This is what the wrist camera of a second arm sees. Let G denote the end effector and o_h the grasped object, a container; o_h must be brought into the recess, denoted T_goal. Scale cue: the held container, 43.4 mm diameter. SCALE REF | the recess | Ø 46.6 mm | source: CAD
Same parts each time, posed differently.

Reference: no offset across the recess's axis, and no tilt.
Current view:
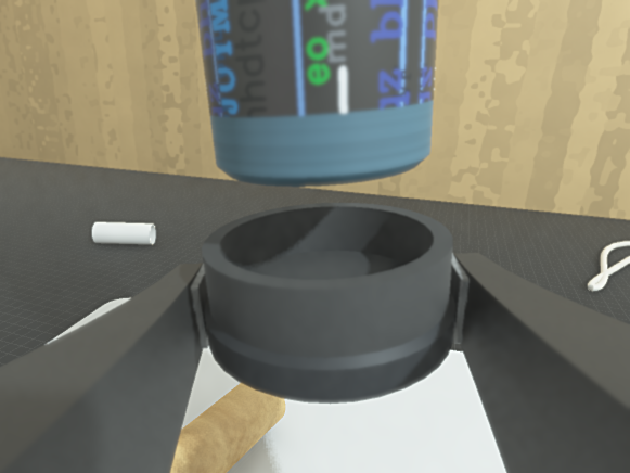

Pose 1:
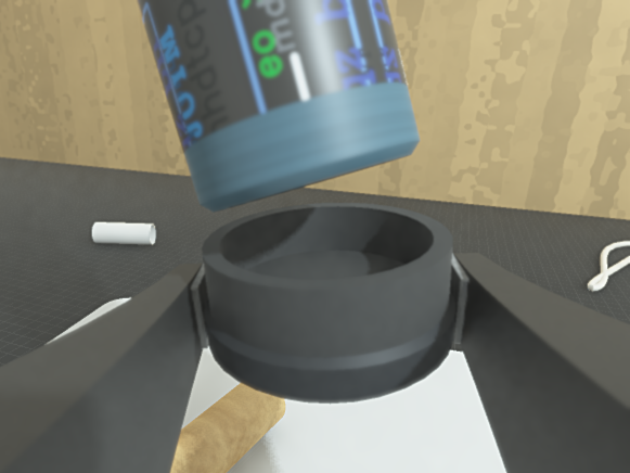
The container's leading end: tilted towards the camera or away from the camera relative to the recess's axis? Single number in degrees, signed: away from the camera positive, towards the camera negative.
-13
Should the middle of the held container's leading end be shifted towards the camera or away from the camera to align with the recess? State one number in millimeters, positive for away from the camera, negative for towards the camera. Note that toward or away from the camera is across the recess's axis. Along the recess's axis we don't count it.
7
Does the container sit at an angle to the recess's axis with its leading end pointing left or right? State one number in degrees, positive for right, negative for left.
13
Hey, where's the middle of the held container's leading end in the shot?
(310, 184)
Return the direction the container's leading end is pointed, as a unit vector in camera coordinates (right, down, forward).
[0.28, 0.95, 0.14]
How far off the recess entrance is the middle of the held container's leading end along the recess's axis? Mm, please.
13 mm

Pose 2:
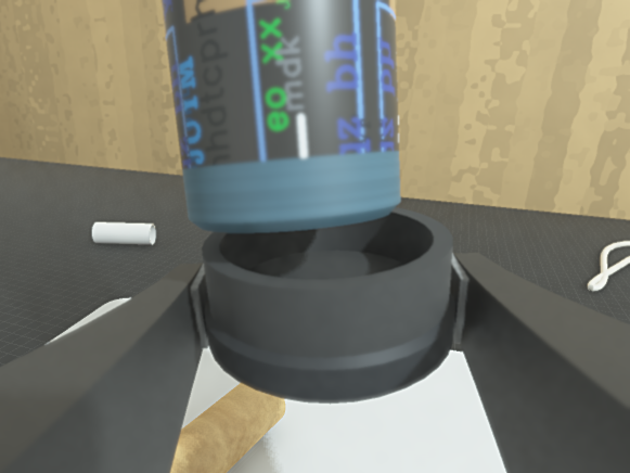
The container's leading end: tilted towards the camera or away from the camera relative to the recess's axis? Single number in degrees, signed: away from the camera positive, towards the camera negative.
-11
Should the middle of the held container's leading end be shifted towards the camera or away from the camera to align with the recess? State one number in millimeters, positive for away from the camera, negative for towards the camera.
4
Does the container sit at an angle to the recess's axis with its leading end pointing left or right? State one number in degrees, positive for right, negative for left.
1
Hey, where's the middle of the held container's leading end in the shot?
(294, 217)
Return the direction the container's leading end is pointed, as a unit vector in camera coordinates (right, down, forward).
[0.08, 0.98, 0.20]
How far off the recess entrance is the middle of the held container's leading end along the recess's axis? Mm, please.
6 mm

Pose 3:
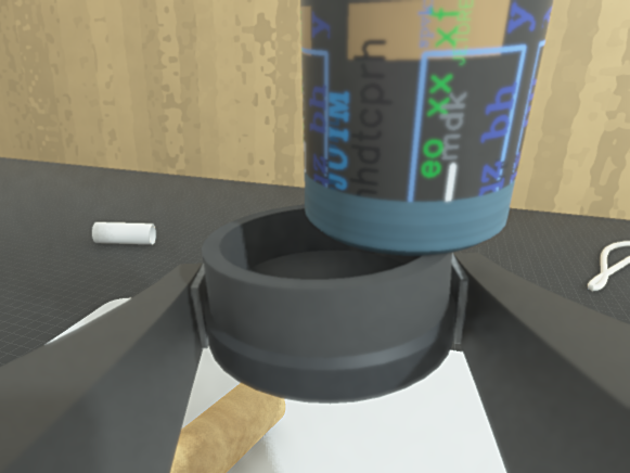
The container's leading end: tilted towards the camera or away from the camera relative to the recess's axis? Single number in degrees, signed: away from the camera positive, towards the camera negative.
6
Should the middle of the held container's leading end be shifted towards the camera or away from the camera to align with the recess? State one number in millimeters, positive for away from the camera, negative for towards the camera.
-7
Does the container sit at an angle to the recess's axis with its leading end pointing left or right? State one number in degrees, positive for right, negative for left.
-3
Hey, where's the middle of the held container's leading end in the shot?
(400, 214)
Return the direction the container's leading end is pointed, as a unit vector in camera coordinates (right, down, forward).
[0.04, 0.87, 0.49]
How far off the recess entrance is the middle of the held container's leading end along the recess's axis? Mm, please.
2 mm

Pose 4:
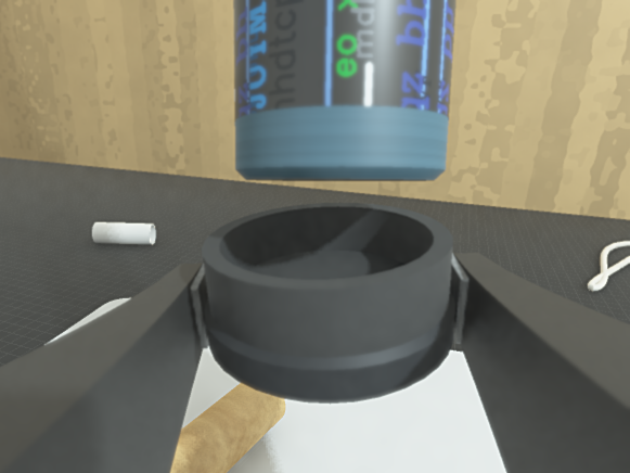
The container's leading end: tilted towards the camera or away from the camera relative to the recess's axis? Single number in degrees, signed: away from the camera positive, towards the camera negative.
-13
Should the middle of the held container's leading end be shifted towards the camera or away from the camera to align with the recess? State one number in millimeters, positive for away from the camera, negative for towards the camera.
-1
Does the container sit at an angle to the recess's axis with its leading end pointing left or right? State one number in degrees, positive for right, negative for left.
-3
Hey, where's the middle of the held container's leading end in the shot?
(337, 180)
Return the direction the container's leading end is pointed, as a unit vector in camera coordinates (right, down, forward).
[-0.01, 0.99, 0.16]
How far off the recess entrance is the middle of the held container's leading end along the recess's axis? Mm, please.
12 mm

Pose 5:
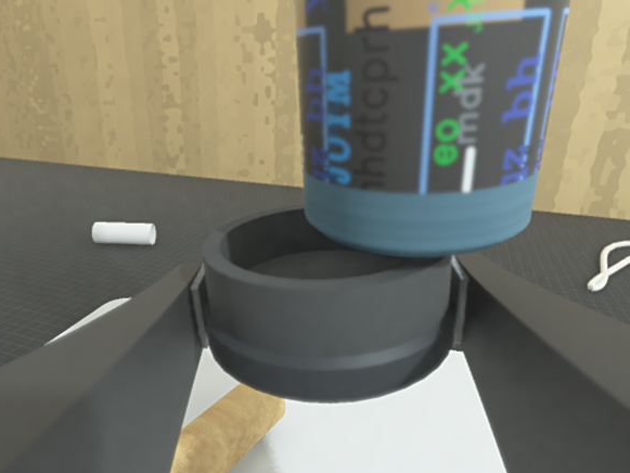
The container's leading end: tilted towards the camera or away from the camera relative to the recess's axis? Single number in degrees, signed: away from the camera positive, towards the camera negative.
4
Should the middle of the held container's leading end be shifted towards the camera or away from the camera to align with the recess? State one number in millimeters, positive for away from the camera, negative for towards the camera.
3
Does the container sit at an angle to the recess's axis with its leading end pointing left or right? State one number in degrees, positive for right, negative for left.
-1
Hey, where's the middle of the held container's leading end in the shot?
(410, 215)
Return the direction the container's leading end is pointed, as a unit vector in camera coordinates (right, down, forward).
[0.07, 0.90, 0.44]
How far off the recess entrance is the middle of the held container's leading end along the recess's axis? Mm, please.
5 mm
